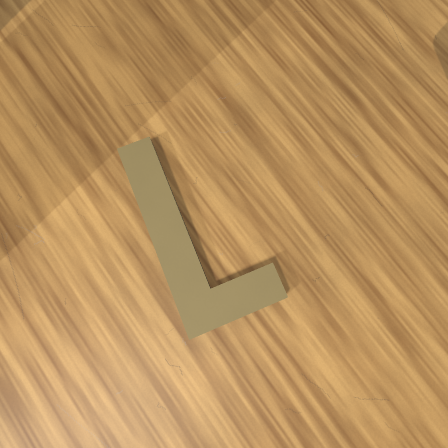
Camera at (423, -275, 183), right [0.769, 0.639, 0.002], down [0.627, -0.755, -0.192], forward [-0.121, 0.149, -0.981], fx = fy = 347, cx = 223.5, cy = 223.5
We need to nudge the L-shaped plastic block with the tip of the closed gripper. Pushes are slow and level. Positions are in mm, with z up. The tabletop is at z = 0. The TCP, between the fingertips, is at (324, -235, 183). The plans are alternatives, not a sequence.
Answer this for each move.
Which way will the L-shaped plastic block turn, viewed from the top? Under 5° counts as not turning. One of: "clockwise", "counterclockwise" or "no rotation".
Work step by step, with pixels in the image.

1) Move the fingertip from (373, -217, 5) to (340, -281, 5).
Center of mass: (188, 248)
Path: (221, 149) to (94, 198)
Looking along the push, its line passes 44 mm right of the center of mass.
Pushing on the right turns it counterclockwise.
Answer: counterclockwise

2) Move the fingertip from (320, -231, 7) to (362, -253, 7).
Center of mass: (188, 248)
Path: (131, 108) to (161, 184)
Looking along the push, its line passes 1 mm right of the center of mass.
That leaves almost no lever to turn it.
Answer: no rotation

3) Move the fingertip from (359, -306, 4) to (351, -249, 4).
Center of mass: (188, 248)
Path: (87, 258) to (151, 168)
Looking along the push, its line passes 41 mm left of the center of mass.
Pushing on the left turns it clockwise.
Answer: clockwise
